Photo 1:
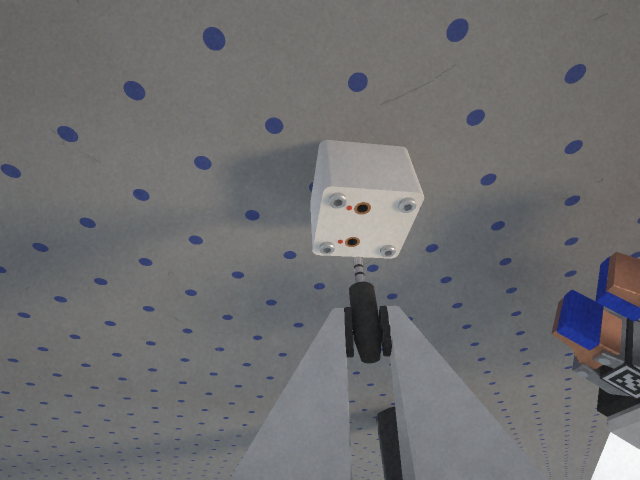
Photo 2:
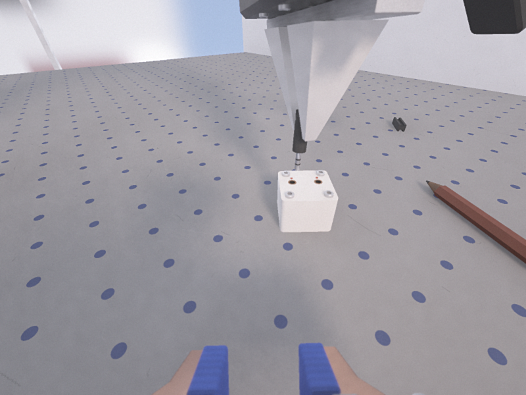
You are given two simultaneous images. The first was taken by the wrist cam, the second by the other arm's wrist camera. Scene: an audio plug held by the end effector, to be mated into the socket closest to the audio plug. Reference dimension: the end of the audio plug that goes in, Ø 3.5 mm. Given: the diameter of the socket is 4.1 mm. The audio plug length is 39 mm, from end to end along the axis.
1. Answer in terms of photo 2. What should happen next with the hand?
Move the audio plug 2.4 mm left. Then slide it straight in.
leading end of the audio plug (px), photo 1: (357, 258)
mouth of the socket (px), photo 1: (352, 242)
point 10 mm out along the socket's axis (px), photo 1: (355, 261)
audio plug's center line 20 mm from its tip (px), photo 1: (363, 304)
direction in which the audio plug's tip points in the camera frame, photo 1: [-0.03, -0.73, 0.69]
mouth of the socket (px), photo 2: (292, 182)
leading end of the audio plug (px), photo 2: (296, 169)
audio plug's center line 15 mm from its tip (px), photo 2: (299, 149)
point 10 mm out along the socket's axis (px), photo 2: (293, 169)
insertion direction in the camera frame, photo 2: [0.01, 0.79, 0.62]
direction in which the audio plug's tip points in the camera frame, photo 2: [-0.01, 0.80, 0.60]
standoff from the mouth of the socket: 10.2 mm
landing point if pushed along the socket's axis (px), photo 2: (295, 182)
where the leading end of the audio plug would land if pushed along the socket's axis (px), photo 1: (354, 237)
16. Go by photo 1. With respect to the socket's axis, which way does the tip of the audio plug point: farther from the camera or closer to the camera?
farther
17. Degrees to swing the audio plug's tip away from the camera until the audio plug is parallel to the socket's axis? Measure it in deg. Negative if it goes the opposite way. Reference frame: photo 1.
-2
